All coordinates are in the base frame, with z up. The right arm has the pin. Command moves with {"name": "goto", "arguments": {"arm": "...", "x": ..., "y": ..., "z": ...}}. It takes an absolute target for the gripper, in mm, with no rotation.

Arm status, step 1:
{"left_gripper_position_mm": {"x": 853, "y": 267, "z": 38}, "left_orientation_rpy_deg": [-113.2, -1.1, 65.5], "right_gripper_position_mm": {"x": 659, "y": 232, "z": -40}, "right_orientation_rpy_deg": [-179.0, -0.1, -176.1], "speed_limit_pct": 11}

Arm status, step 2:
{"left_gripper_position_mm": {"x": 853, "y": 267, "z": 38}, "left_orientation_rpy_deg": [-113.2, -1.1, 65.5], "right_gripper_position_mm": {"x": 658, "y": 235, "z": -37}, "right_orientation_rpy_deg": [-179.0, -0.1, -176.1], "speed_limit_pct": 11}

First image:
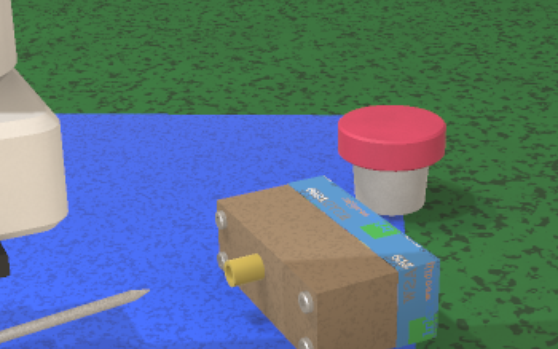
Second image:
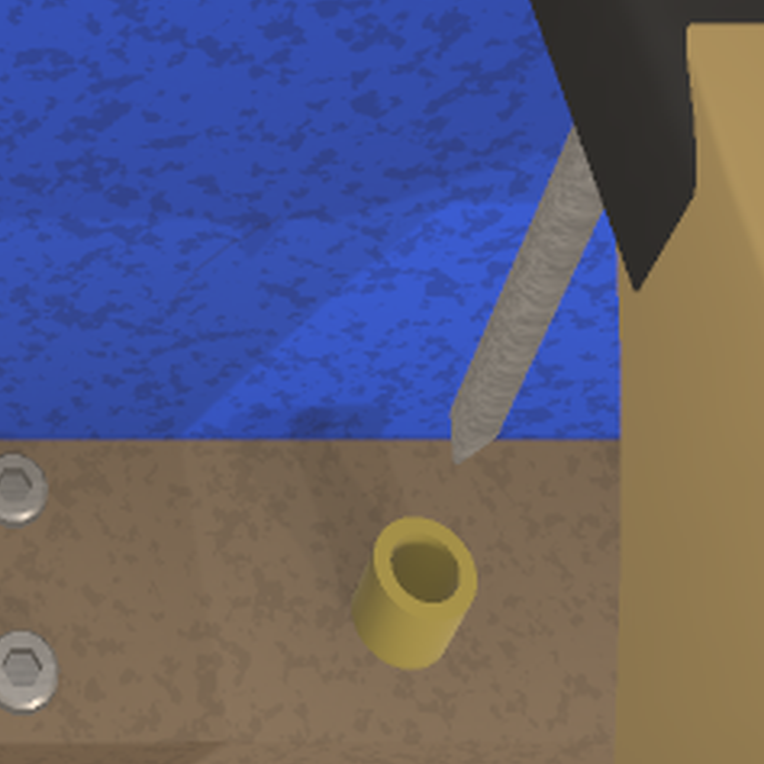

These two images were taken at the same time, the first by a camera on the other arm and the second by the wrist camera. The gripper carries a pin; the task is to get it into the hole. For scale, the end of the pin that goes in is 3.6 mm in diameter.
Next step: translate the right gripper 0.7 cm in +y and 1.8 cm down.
{"name": "goto", "arguments": {"arm": "right", "x": 658, "y": 242, "z": -55}}
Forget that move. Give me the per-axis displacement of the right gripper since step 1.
{"x": -1, "y": 3, "z": 3}
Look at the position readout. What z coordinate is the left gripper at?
38 mm
